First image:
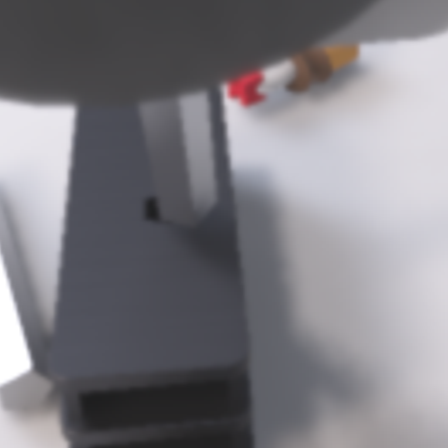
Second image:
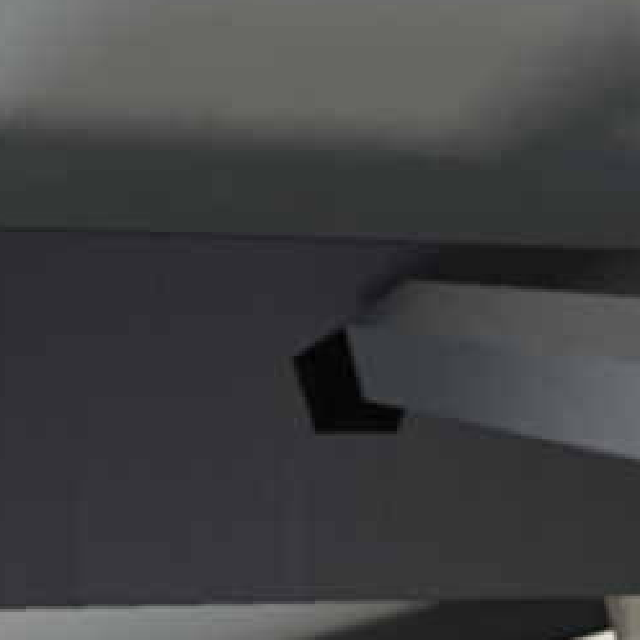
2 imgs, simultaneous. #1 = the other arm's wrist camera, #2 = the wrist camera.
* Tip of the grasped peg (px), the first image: (185, 203)
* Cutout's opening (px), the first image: (169, 207)
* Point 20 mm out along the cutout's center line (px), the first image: (162, 137)
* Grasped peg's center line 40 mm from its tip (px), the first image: (172, 111)
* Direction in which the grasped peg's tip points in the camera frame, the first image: [-0.06, 0.46, 0.89]
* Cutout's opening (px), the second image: (357, 380)
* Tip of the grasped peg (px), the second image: (403, 345)
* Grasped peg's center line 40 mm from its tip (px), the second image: (590, 373)
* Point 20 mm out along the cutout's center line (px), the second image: (344, 392)
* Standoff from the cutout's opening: 5 mm
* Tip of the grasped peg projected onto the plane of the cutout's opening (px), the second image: (405, 344)
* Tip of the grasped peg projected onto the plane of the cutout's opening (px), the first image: (187, 219)
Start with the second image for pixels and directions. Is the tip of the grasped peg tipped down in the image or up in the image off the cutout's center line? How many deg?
Up, 2 deg
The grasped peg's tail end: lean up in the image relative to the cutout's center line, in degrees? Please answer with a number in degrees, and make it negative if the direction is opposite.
-2
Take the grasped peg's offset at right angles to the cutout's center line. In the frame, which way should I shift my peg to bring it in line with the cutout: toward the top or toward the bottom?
bottom
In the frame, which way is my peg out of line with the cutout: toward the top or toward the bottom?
top
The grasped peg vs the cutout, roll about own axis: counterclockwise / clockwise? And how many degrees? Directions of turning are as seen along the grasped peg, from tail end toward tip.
Clockwise, 1 deg
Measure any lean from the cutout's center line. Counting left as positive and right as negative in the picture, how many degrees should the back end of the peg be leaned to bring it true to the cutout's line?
26°
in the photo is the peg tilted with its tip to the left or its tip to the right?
left
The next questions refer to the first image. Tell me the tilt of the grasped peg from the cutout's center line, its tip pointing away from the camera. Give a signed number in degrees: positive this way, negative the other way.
26
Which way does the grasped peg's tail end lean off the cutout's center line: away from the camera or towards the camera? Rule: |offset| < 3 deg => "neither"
Towards
